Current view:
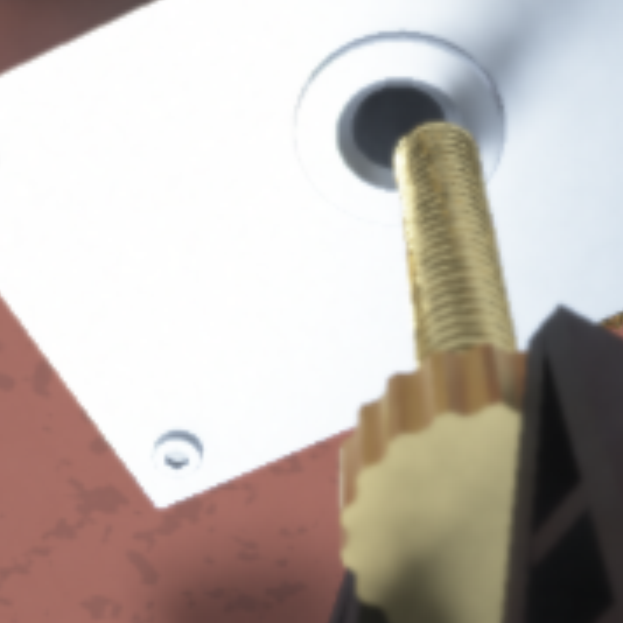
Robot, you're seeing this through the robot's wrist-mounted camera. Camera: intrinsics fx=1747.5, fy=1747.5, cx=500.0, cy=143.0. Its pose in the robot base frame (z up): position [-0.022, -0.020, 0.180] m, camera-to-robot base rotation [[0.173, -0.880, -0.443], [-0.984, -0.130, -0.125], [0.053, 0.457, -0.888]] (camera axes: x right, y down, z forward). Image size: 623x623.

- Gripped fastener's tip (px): (438, 158)
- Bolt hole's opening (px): (399, 135)
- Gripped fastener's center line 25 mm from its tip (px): (458, 297)
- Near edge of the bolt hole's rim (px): (398, 92)
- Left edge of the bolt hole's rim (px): (351, 136)
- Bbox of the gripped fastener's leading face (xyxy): [396, 120, 480, 196]
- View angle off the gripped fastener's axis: 26.0 degrees
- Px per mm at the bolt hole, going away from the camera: 9.8
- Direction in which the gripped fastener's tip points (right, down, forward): [-0.09, -0.43, 0.90]
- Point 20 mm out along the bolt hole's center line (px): (399, 248)
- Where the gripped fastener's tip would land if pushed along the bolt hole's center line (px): (438, 157)
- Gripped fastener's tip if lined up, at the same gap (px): (399, 137)
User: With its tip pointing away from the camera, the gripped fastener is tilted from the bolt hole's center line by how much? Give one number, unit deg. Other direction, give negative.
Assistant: 1.9
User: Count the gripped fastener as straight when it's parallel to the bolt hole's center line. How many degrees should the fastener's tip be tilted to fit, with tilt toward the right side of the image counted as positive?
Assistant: 2.4°
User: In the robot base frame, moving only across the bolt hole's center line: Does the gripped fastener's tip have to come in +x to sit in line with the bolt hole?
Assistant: Yes
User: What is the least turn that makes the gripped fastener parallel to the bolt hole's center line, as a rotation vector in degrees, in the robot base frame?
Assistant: [-2, -2, 0]
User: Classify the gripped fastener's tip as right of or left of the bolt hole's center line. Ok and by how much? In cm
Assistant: 0.35 cm right
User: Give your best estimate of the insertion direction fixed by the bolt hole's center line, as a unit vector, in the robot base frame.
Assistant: [0.00, 0.00, -1.00]
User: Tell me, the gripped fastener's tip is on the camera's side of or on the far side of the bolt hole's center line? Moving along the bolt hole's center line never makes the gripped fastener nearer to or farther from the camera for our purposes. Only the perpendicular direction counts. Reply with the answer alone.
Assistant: Far side
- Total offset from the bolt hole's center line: 0.42 cm
